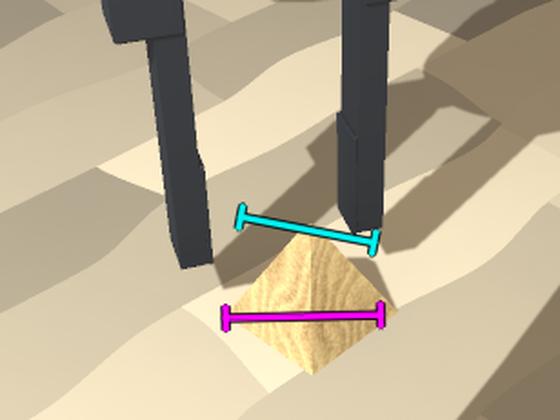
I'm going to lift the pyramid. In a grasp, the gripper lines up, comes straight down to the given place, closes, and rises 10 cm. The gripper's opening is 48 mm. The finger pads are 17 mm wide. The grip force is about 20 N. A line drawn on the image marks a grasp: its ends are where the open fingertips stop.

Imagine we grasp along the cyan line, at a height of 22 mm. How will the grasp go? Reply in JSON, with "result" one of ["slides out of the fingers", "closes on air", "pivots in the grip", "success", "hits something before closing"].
{"result": "slides out of the fingers"}
